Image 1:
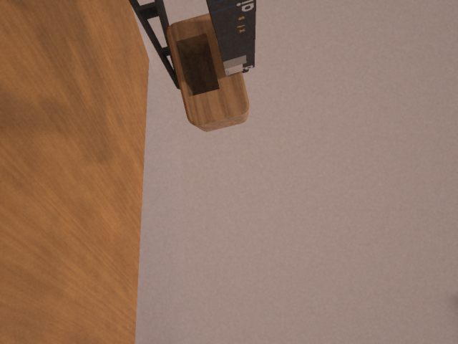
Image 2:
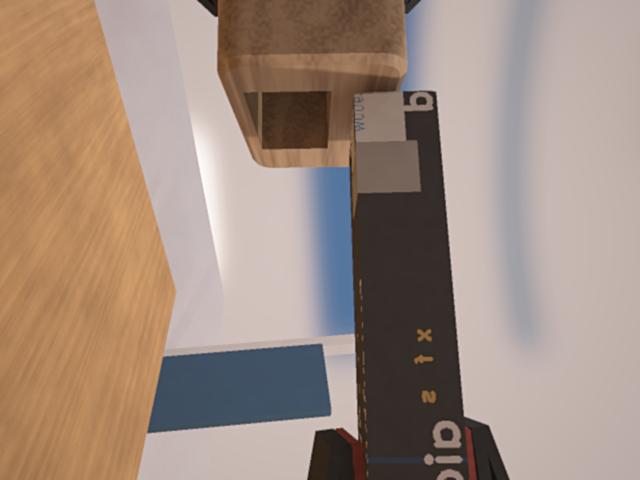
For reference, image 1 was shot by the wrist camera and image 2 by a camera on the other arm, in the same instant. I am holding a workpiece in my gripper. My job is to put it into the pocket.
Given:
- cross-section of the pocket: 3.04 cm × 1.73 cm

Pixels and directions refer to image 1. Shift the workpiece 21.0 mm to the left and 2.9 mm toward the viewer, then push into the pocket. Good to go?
No. Swing the workpiece's tail end 4 degrees toward the viewer, pivoting on its leading end. Roll it 2 degrees clockwise, as seen from its tail end. Then make that move, and guide it straight in.
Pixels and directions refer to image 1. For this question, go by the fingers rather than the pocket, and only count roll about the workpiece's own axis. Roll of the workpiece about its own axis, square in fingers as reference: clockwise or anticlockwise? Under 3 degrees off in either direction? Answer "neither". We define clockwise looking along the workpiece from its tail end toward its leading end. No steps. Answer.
anticlockwise
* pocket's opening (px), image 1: [197, 65]
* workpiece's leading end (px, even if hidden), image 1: [233, 46]
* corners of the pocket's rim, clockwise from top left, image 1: [175, 41], [206, 33], [219, 88], [189, 96]
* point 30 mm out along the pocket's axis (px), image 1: [187, 46]
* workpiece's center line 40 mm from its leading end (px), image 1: [227, 5]
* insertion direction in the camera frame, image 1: [0.06, -0.06, 1.00]
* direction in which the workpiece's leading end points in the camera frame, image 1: [0.08, 0.02, 1.00]
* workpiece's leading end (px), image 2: [386, 126]
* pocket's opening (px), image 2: [291, 124]
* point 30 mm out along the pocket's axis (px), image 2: [292, 254]
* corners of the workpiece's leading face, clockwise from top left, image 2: [358, 92], [430, 90], [407, 151], [352, 153]
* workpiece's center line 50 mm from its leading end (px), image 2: [399, 362]
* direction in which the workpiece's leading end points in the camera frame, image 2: [-0.01, -0.97, 0.24]
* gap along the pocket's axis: 2.5 mm
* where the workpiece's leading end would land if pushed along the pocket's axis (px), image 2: [385, 115]
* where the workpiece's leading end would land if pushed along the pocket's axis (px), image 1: [233, 47]
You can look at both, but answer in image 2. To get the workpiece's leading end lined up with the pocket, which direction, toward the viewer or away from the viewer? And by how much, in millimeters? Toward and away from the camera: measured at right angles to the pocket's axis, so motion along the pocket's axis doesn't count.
away, 2.7 mm
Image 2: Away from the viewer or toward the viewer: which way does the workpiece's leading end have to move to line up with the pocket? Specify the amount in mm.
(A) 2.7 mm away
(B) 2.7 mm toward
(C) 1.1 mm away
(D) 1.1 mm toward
A
